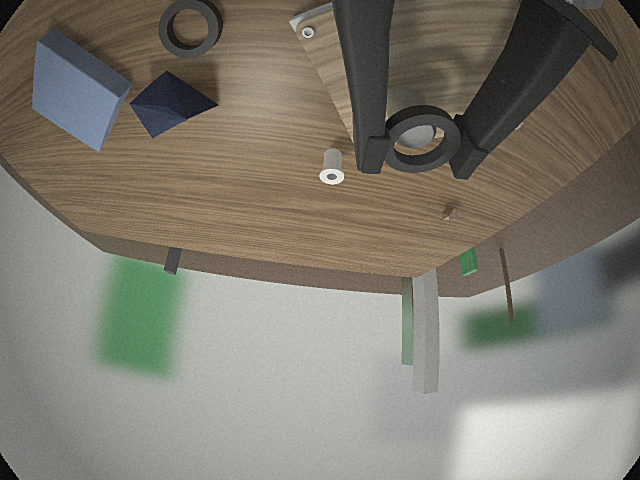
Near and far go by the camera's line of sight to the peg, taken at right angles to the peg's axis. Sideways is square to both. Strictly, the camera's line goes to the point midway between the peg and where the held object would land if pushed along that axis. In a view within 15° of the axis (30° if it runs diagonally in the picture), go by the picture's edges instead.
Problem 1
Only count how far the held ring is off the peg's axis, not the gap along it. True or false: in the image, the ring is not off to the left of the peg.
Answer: True
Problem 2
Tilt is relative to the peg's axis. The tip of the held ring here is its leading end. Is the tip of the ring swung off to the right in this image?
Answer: No.
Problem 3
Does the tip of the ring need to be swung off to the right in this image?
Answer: Yes.
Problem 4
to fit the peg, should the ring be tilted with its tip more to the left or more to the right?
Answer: right
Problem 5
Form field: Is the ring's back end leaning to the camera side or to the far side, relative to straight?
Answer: The back end leans 4° to the far side.
